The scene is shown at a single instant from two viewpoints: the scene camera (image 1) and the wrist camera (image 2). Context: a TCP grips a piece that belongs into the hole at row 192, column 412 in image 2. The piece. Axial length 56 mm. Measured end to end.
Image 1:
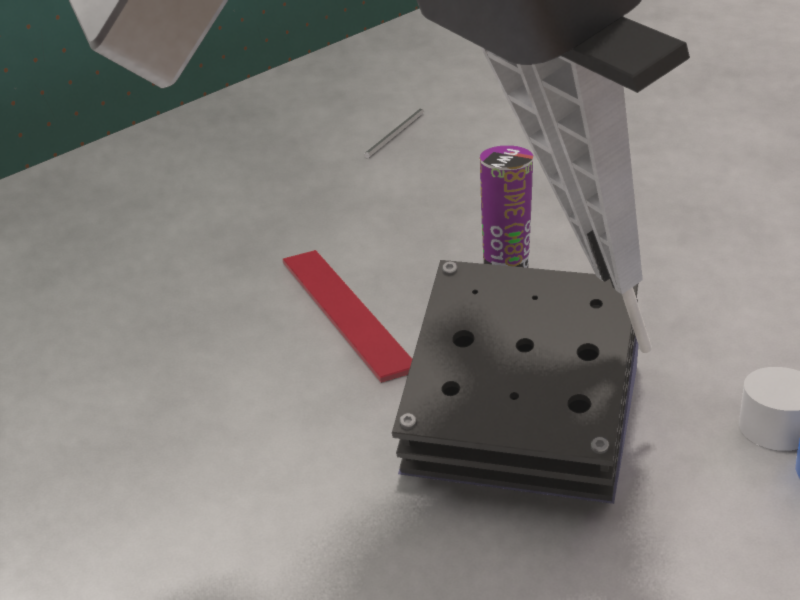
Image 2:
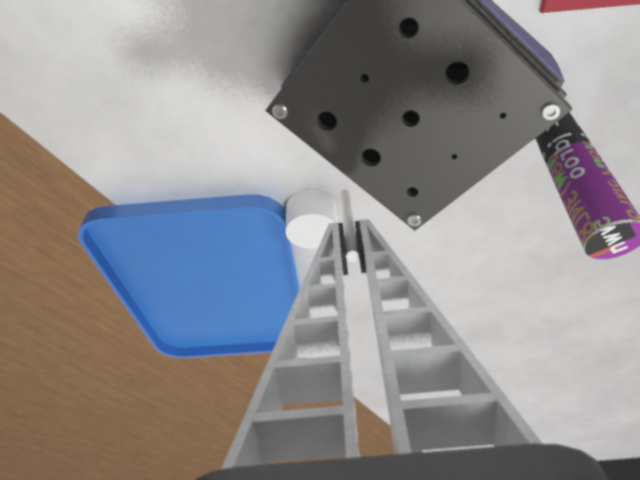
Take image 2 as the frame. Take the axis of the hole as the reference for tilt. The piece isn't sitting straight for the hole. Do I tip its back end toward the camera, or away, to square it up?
Away

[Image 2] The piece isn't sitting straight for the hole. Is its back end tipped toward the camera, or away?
Toward

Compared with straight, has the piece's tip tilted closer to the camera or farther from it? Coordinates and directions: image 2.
Farther from the camera.

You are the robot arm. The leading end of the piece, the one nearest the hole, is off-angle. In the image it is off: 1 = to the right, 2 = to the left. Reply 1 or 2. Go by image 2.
2

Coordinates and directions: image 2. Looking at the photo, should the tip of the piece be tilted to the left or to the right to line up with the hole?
To the right.

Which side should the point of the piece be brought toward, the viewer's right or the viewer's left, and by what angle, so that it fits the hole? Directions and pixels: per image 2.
The viewer's right, 12°

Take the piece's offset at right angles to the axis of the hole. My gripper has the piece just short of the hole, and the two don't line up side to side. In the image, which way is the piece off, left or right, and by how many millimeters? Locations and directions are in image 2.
Left, 30.3 mm

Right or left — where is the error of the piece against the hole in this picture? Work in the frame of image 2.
Left

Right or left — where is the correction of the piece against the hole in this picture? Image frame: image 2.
Right

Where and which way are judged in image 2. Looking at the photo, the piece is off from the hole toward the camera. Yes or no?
No
